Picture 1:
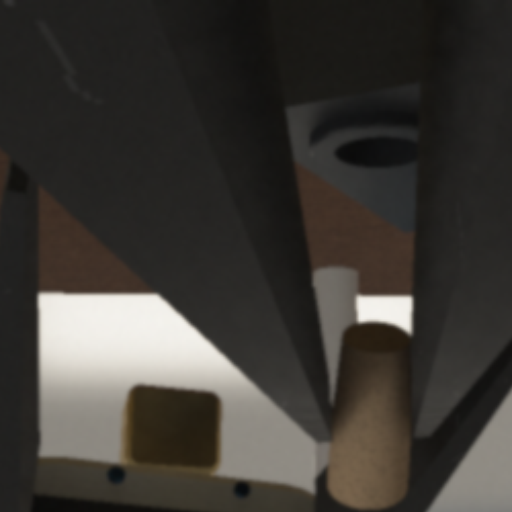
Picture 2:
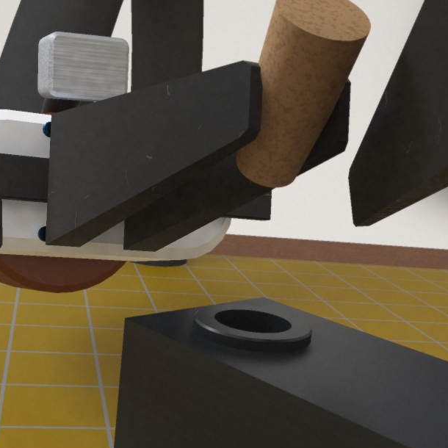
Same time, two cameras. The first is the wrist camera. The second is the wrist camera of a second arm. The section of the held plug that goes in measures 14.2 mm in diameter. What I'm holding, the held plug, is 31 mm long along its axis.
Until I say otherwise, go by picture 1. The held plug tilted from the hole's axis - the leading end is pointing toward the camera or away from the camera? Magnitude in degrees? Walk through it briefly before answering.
If it were straight, the held plug would be seen about 83° from end-on
It's seen about 117° from end-on
Its tail end leans 117 - 83 = 34° away from the camera, so its leading end points toward the camera
Final answer: 34° toward
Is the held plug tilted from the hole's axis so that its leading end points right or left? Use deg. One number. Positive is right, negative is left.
+5
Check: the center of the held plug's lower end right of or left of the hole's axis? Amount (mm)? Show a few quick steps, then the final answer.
Leading end at x=376, y=336, hole at x=380, y=153
Gap along the axis ≈ 29.6 mm
Pushed straight in, it lands at x=371, y=153
Its miss has a component of 8.3 px left
Scale that way ≈ 6.13 px/mm
Offset = 8.3 / 6.13 = 1.4 mm
Final answer: 1.4 mm left
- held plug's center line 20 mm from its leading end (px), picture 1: x=370, y=436
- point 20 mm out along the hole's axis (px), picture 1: x=383, y=277
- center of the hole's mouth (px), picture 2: x=252, y=320
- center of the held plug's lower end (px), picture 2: x=266, y=166
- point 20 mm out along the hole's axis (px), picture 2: x=266, y=218
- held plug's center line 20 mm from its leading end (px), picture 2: x=301, y=72
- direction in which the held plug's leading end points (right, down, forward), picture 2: [-0.21, 0.64, 0.73]
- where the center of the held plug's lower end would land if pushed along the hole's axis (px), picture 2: x=246, y=321
